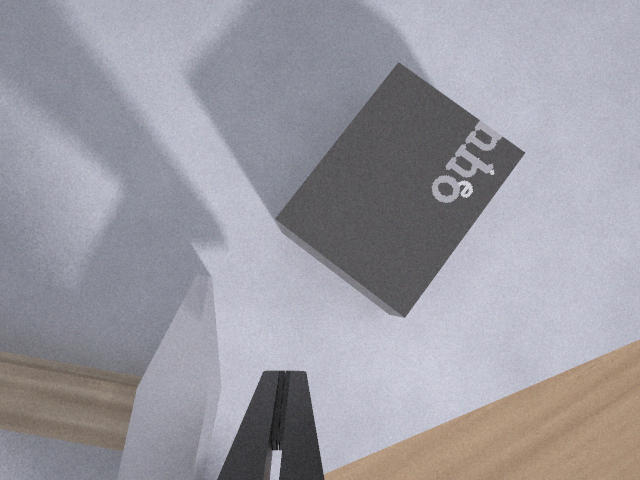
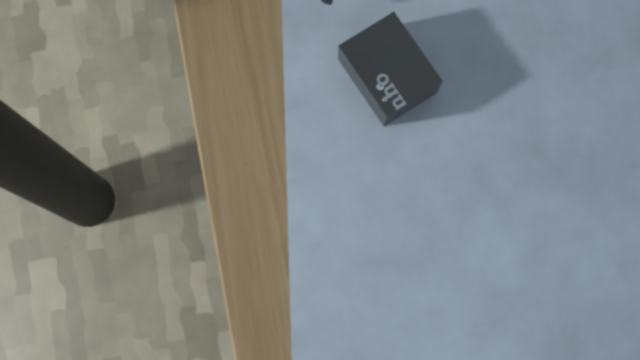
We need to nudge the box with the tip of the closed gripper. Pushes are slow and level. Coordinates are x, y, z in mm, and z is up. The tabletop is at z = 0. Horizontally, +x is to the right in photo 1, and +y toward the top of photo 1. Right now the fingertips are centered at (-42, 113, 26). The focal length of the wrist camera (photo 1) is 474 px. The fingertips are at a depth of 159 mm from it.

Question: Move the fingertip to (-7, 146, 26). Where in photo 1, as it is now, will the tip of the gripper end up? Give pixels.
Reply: (386, 277)

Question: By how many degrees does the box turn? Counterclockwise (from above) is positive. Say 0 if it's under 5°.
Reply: 10

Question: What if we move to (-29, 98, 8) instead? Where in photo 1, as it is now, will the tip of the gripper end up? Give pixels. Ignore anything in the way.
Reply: (322, 408)

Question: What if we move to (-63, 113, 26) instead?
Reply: (223, 374)

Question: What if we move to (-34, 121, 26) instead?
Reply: (309, 352)

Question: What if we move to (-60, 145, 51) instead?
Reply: (218, 276)

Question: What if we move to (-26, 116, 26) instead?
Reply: (333, 366)

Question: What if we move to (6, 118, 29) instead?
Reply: (429, 361)
